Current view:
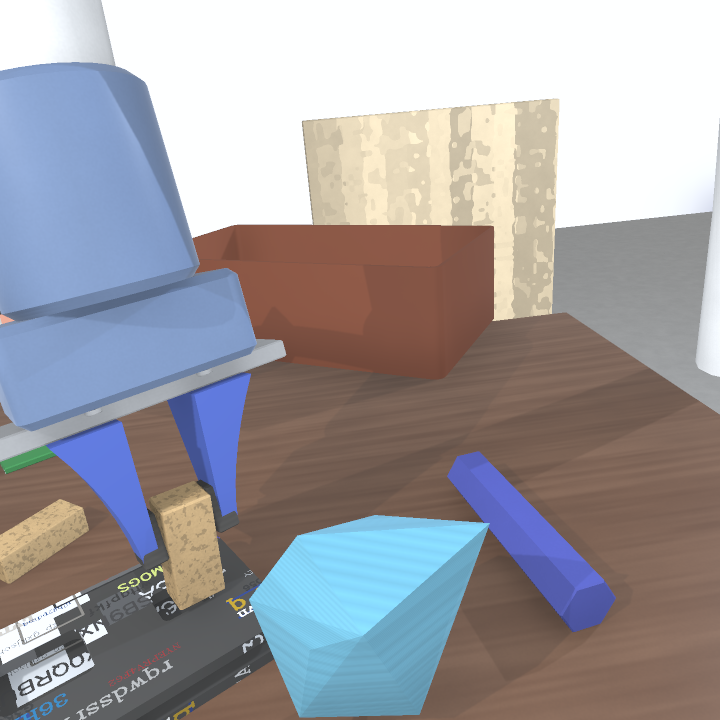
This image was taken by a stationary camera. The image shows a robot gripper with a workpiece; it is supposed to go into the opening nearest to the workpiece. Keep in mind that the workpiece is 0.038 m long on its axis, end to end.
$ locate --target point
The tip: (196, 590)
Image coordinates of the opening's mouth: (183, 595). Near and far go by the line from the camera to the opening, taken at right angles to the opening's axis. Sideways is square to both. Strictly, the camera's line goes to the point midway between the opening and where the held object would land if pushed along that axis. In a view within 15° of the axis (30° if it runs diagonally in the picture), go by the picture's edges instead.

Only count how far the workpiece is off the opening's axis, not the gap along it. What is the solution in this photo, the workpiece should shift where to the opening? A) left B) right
A
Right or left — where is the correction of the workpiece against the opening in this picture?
Left
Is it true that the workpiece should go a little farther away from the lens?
Yes
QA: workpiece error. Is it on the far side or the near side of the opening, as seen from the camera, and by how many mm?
Near side, 2 mm
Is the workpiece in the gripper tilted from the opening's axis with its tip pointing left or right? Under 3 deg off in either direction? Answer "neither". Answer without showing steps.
neither
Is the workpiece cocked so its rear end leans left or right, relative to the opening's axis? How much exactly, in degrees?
right, 2 deg
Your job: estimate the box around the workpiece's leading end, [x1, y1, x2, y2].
[169, 572, 223, 610]
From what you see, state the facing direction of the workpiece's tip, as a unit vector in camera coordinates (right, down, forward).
[0.05, 0.93, 0.35]
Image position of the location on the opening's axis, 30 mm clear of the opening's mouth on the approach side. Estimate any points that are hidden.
(166, 524)
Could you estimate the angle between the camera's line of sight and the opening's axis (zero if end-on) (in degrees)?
51 deg
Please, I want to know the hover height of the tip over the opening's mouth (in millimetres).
2 mm
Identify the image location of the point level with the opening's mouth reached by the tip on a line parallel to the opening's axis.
(197, 595)
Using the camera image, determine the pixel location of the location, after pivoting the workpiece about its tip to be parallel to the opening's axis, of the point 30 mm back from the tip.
(180, 519)
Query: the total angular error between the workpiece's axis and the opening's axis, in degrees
2 deg
